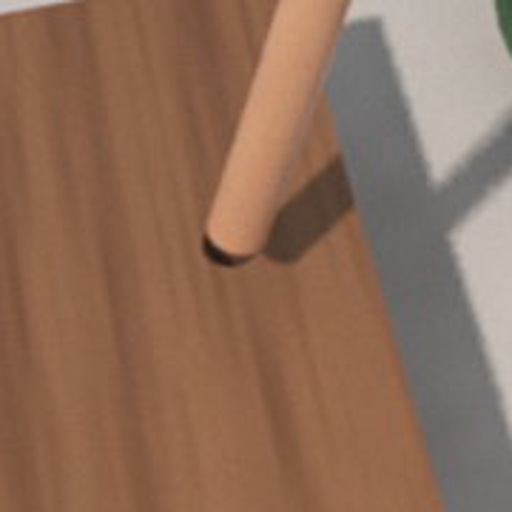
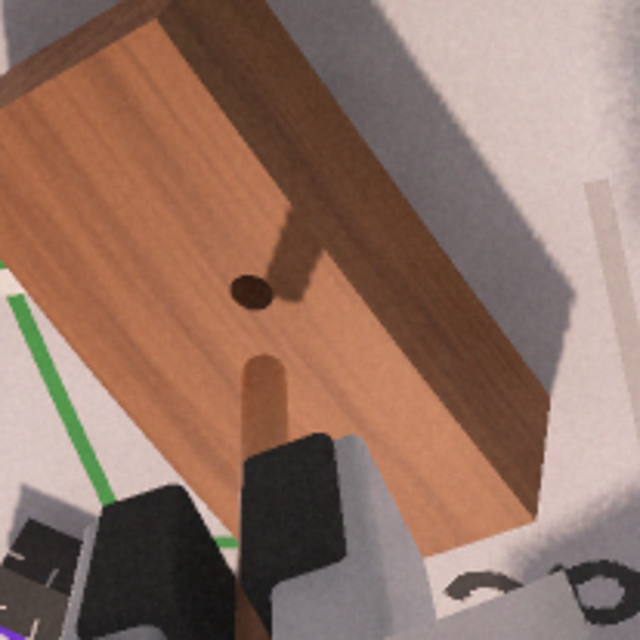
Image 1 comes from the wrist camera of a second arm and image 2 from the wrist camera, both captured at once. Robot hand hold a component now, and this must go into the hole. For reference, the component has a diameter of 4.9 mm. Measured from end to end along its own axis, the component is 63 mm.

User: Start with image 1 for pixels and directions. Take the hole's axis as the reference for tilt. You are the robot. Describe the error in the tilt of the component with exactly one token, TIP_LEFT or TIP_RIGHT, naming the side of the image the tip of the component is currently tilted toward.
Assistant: TIP_LEFT
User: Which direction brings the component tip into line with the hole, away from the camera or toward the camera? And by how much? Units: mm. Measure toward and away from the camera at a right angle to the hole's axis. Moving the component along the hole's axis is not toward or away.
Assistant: away, 6 mm
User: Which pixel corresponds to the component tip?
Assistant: [235, 235]
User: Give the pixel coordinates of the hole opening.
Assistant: [231, 243]
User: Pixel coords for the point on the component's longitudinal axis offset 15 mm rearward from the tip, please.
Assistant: [284, 93]
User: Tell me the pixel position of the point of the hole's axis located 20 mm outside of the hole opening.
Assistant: [207, 76]
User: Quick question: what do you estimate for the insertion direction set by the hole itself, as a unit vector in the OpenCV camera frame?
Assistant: [0.08, 0.57, 0.82]
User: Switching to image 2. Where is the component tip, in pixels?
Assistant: [264, 373]
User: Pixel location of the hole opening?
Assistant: [251, 292]
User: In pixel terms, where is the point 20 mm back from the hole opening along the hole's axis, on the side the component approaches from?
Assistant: [200, 400]
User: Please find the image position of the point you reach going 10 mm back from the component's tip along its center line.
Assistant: [264, 414]
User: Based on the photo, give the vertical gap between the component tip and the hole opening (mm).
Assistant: 8 mm
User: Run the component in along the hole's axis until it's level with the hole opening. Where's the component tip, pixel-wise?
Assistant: [281, 331]
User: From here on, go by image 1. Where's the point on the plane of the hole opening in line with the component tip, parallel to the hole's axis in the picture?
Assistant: [244, 297]
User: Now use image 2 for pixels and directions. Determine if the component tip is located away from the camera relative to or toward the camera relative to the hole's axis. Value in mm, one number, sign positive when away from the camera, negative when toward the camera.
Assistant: 4
